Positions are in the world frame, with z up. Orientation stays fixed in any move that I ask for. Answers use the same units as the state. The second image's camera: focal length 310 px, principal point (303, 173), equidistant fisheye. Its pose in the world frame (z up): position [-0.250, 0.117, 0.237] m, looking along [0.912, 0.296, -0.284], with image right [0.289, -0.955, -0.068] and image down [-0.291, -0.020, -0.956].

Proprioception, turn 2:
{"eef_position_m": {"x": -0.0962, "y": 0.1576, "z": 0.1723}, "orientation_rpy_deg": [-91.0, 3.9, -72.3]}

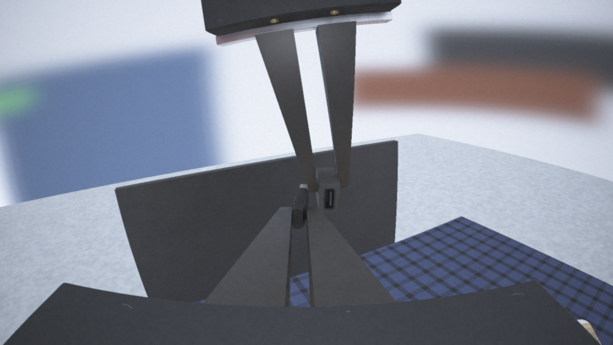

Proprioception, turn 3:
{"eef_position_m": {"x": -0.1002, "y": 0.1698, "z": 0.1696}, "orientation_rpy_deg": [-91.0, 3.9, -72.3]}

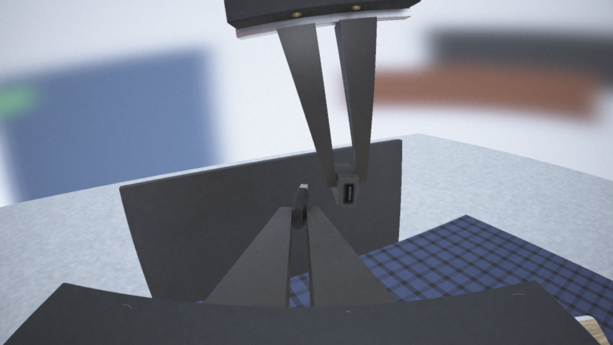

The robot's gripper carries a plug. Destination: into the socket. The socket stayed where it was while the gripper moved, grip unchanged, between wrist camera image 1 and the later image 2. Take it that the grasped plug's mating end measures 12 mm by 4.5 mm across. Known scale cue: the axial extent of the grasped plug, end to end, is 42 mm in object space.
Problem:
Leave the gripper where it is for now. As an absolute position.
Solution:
{"x": -0.1002, "y": 0.1698, "z": 0.1696}

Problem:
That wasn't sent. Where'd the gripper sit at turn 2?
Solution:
{"x": -0.0962, "y": 0.1576, "z": 0.1723}
